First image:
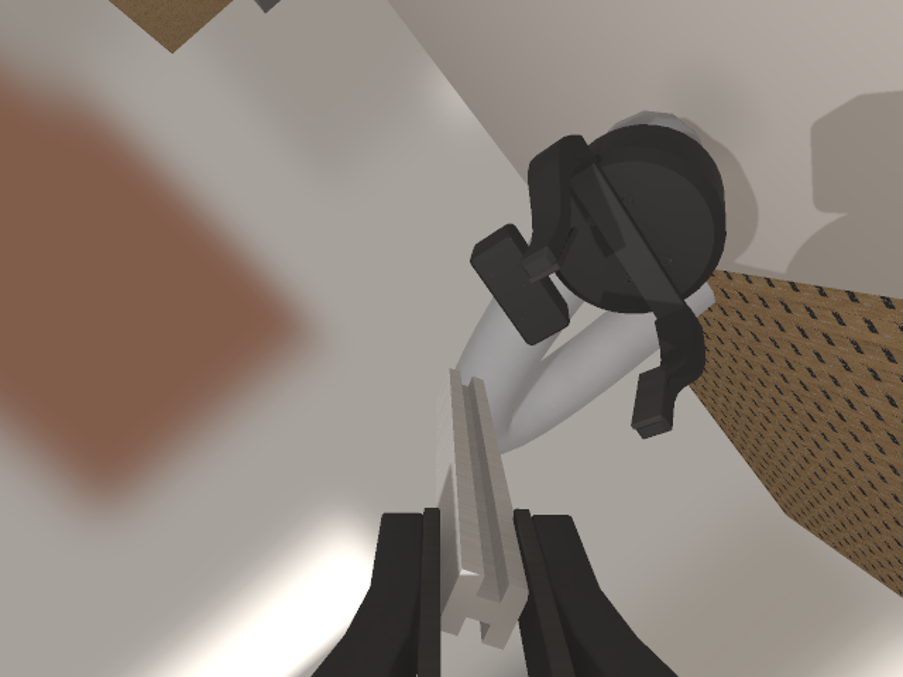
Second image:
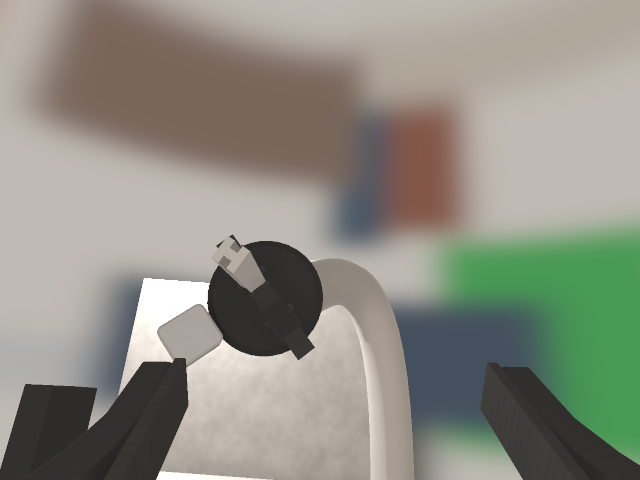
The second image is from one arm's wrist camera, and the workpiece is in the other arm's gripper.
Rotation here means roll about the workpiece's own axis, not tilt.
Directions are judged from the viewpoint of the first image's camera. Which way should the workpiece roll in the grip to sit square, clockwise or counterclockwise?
Counterclockwise
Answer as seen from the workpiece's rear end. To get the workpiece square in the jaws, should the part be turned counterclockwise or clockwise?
Counterclockwise
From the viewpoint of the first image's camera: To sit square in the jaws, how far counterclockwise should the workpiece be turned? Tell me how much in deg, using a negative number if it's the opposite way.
19
